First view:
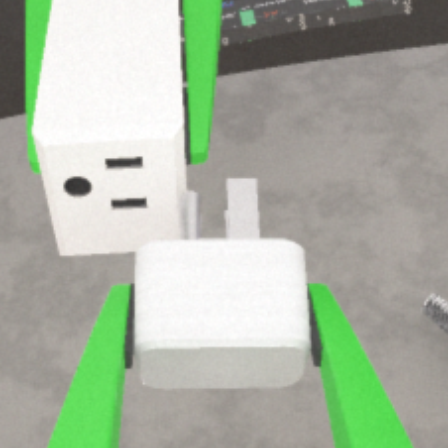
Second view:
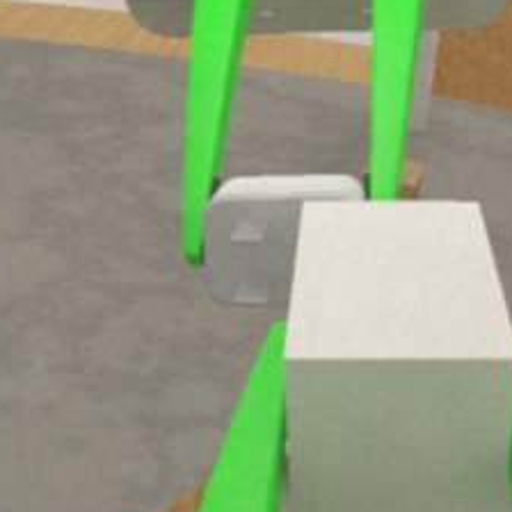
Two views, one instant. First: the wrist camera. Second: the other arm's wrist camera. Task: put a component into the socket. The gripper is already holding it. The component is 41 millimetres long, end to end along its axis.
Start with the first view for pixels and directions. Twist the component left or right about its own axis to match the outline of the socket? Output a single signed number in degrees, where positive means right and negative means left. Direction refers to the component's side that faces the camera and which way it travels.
-1
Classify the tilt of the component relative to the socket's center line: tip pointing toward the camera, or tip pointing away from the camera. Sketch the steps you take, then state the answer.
If it were straight, the component would be seen about 46° from end-on
It's seen about 57° from end-on
Its tail end leans 57 - 46 = 11° away from the camera, so its tip points toward the camera
Answer: toward
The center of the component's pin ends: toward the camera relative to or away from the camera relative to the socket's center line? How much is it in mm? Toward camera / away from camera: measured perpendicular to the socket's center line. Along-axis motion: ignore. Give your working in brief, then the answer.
The first view: tip at (217, 195), socket at (103, 185)
The second view: tip at (273, 272), socket at (400, 269)
Let g be the gap along the axis, d the offset away from the first view's camera, and s the offset to the right in the first view
s ≈ 25.1 mm
In the first view it looks 1.0 mm out along the axis: 0.7 g + 0.71 d - 0.07 s = 1.0
In the second view it looks 1.7 mm out along the axis: 0.45 g - 0.89 d + 0.04 s = 1.7
Solving: g = 3.1 mm, d = 0.8 mm
Answer: away, 0.8 mm
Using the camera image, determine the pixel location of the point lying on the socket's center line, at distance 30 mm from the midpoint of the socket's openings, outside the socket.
(99, 290)
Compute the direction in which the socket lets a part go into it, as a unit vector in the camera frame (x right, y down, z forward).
[-0.04, -0.82, 0.57]
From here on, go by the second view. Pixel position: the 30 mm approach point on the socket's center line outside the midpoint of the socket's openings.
(395, 209)
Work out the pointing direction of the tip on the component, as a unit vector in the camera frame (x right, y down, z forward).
[-0.03, 0.34, -0.94]
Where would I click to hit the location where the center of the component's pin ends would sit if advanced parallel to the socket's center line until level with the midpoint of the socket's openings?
(271, 278)
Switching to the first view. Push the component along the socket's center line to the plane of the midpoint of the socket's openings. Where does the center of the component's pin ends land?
(216, 185)
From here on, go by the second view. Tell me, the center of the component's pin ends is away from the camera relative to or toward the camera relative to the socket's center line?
away
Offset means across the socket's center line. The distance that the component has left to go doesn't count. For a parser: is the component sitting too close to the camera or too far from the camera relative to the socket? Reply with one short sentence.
It is too far from the camera.
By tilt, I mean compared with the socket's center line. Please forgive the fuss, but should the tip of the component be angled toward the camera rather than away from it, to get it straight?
No
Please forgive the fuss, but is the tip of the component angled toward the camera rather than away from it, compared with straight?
Yes
